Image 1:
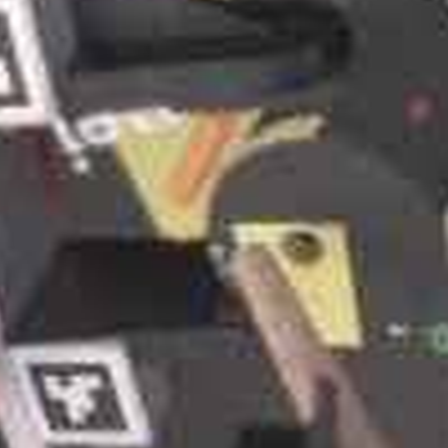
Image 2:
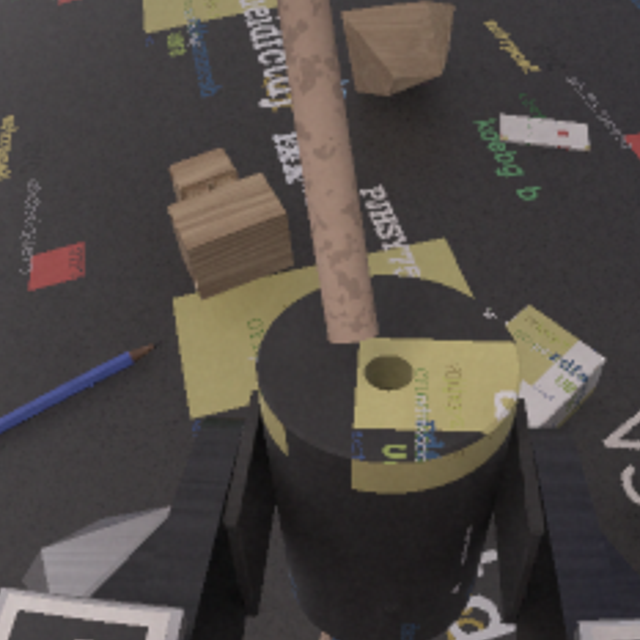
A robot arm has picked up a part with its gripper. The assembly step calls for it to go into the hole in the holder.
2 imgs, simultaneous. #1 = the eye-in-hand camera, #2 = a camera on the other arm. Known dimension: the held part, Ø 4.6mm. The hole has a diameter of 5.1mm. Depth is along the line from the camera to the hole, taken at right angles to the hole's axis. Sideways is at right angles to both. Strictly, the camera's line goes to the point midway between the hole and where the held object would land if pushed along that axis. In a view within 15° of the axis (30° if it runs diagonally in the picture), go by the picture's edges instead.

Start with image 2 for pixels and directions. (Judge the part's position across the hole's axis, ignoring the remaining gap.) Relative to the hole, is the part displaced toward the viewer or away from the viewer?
Toward the viewer

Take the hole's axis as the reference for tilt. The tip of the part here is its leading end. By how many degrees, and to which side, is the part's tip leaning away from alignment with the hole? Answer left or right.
9 degrees, right

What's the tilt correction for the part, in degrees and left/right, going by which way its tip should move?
9° left

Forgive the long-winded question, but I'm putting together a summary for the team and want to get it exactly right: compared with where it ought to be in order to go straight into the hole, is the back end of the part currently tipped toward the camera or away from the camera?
Away

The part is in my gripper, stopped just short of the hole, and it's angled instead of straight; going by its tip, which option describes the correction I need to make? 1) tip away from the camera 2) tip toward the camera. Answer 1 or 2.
1

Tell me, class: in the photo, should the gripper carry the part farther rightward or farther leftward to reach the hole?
It should carry it farther rightward.
